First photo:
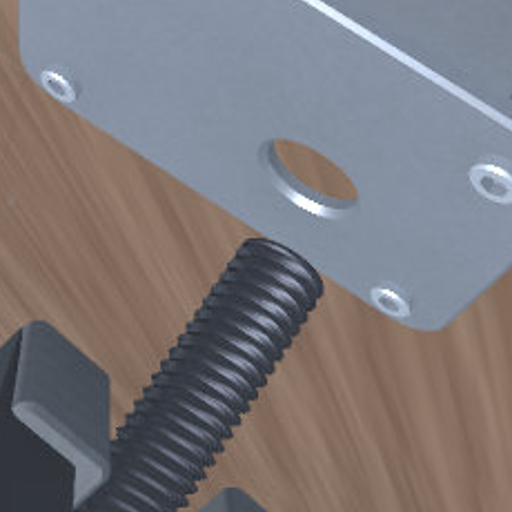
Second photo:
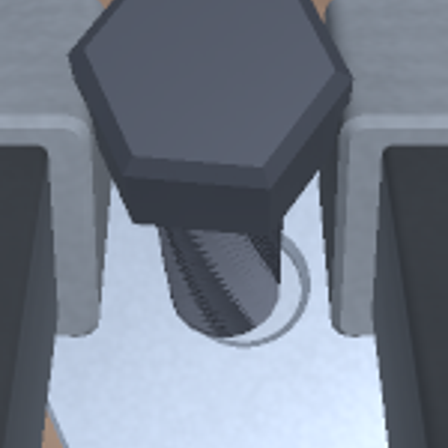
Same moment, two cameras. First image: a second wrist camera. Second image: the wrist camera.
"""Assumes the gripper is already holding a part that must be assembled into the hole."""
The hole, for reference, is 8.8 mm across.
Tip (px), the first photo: x=283, y=266
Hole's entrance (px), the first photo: x=308, y=180
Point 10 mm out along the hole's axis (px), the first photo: x=245, y=270
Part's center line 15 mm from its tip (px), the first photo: x=185, y=416
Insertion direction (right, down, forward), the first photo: [0.56, -0.78, 0.28]
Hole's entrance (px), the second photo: x=243, y=283
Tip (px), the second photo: x=224, y=286
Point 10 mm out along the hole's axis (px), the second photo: x=245, y=241
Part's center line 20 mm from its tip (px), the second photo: x=217, y=188
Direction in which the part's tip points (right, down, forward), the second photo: [0.03, 0.51, 0.86]
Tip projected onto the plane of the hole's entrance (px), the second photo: x=224, y=320
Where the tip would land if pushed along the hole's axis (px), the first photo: x=339, y=186
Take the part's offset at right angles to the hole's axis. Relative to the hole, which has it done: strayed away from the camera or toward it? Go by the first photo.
toward
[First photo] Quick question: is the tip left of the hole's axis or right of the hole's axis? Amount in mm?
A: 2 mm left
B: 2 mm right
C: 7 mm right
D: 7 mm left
B
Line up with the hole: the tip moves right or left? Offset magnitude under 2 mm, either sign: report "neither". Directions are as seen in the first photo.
Left
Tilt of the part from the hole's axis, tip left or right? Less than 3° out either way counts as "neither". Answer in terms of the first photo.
neither
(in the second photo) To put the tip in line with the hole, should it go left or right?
Right
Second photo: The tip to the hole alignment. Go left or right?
Right
